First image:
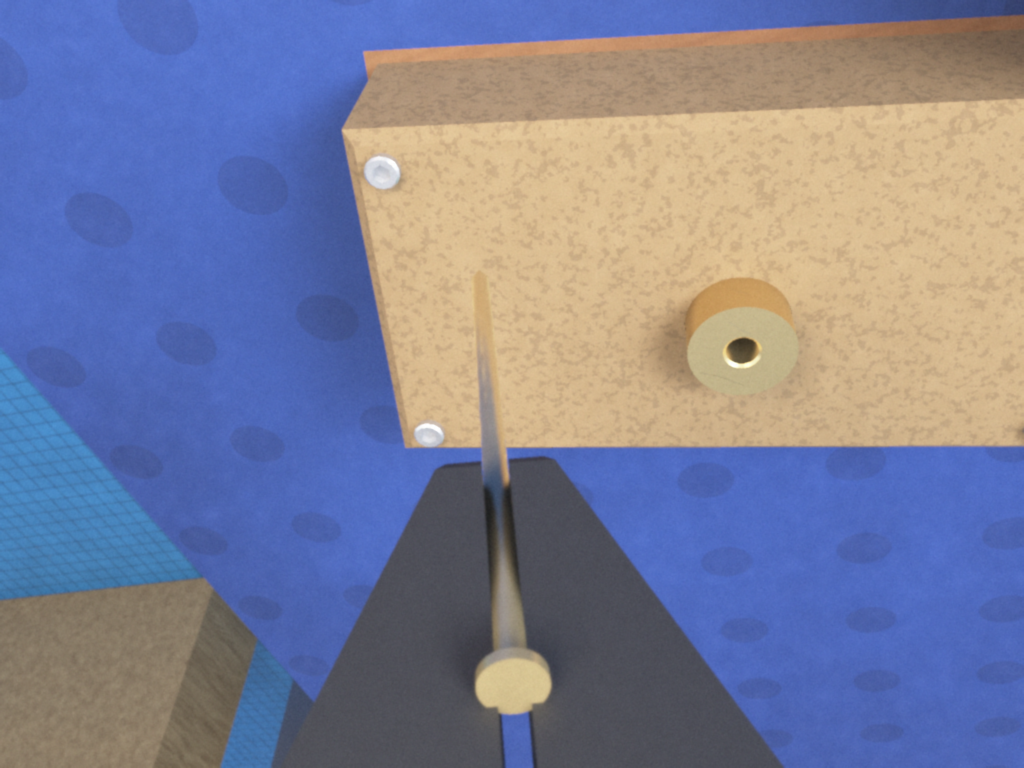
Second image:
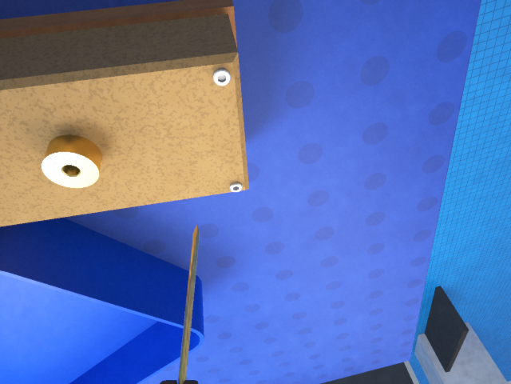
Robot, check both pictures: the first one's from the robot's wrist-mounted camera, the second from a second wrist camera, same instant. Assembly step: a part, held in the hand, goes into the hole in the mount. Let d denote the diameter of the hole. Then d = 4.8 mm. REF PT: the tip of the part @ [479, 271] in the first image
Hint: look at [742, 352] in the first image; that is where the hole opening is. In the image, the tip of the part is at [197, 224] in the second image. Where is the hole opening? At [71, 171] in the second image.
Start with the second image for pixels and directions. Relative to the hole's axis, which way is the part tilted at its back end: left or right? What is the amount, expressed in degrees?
left, 6°

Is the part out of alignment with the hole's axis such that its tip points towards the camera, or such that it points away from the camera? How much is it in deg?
towards, 12°

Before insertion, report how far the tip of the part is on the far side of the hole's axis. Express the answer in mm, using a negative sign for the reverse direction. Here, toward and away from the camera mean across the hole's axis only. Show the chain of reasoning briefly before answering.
The second image: tip at [197, 224], hole at [71, 171]
The first image: tip at [479, 271], hole at [742, 352]
Let g be the gap along the axis, d the offset away from the second image's camera, and s the offset to the right in the second image
s ≈ 40.6 mm
In the second image it looks 8.4 mm out along the axis: 0.74 g + 0.65 d - 0.15 s = 8.4
In the first image it looks -15.2 mm out along the axis: 0.6 g - 0.7 d - 0.4 s = -15.2
Solving: g = 11.9 mm, d = 8.7 mm
=> 8.7

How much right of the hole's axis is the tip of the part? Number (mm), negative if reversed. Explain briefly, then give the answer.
Tip at [197, 224], hole at [71, 171]
Gap along the axis ≈ 12.0 mm
Pushed straight in, it lands at [195, 198]
Its miss has a component of 125.4 px right
Scale that way ≈ 3.09 px/mm
Offset = 125.4 / 3.09 = 40.6 mm
=> 40.6
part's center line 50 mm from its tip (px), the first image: [497, 495]
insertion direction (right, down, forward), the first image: [0.09, -0.61, 0.79]
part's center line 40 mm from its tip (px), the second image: [184, 350]
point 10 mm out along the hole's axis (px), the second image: [64, 195]
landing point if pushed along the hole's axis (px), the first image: [489, 225]

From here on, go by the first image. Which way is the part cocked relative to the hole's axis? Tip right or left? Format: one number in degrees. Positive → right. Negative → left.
-9

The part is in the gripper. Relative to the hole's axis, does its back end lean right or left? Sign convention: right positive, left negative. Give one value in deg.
9

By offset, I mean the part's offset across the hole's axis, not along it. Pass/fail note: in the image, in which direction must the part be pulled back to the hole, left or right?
Right

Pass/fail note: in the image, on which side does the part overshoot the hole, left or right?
Left

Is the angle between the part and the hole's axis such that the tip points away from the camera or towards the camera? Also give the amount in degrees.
away, 9°

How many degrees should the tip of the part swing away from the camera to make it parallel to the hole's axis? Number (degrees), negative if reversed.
-9
